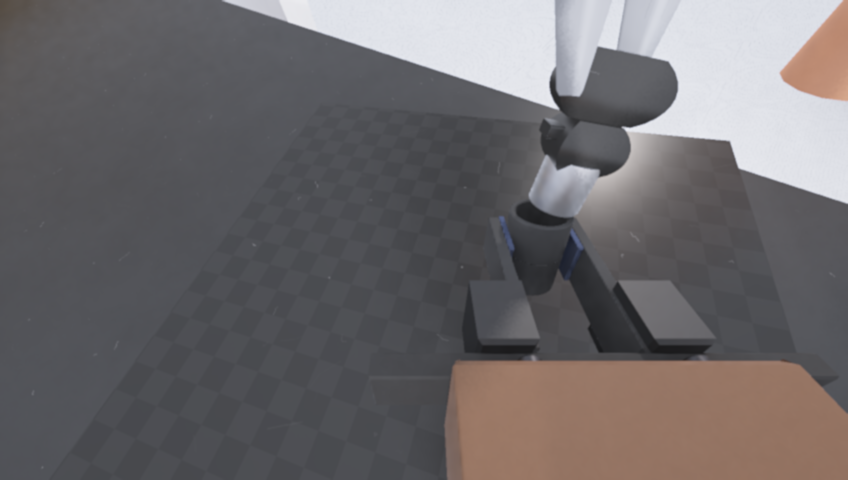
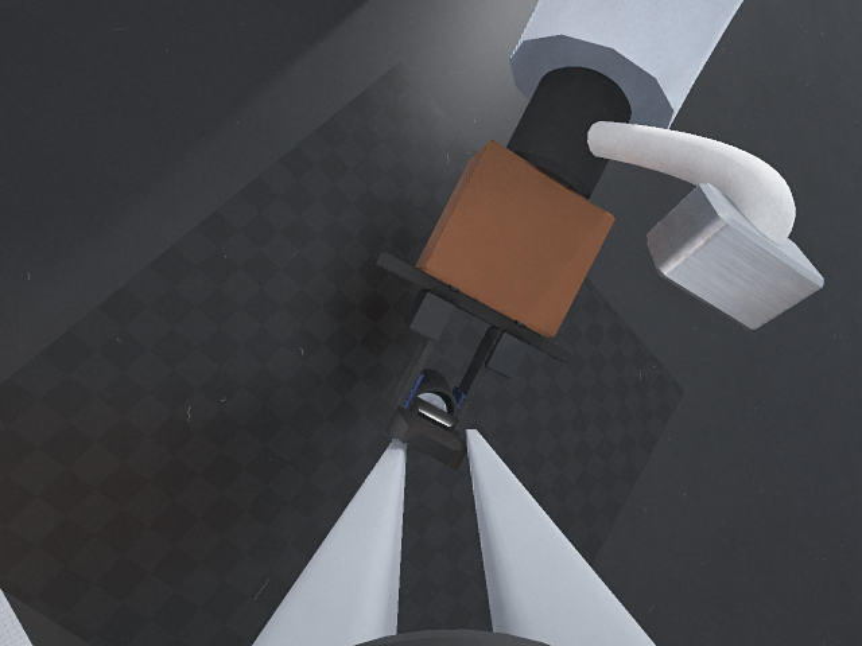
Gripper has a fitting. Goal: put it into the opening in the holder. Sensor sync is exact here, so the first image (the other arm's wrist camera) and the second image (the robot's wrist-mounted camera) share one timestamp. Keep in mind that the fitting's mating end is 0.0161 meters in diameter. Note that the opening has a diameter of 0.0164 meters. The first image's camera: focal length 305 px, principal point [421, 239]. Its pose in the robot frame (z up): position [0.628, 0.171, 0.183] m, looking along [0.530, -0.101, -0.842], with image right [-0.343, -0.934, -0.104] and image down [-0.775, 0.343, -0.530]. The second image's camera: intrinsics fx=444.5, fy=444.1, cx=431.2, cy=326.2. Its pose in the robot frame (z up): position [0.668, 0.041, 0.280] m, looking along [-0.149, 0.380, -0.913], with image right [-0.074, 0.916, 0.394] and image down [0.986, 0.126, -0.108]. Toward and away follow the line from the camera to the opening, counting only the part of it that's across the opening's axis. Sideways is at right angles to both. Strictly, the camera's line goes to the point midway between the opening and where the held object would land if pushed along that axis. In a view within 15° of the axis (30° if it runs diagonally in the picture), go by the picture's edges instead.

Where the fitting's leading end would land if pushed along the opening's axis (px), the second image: [427, 408]
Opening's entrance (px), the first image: [541, 212]
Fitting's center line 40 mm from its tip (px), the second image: [427, 442]
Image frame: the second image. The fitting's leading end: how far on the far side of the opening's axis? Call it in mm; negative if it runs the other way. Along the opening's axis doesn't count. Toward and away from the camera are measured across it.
-1.8
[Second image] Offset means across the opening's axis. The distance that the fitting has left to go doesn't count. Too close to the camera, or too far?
Too close.
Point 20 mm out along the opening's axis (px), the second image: [442, 429]
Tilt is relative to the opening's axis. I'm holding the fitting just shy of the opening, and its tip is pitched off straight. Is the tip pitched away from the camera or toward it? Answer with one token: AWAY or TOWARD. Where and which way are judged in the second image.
AWAY
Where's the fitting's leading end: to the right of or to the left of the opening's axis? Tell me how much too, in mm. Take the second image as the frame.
Left, 3.1 mm
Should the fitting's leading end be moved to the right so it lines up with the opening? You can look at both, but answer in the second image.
Yes
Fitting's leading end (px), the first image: [552, 203]
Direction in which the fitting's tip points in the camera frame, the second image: [-0.01, -0.08, 1.00]
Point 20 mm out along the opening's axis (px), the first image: [556, 151]
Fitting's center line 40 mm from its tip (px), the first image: [622, 64]
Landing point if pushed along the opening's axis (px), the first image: [550, 210]
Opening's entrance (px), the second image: [435, 409]
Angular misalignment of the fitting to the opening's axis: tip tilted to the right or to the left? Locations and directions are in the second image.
Right
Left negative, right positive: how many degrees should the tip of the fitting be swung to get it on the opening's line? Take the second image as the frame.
-4.5°
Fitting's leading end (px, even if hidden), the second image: [428, 410]
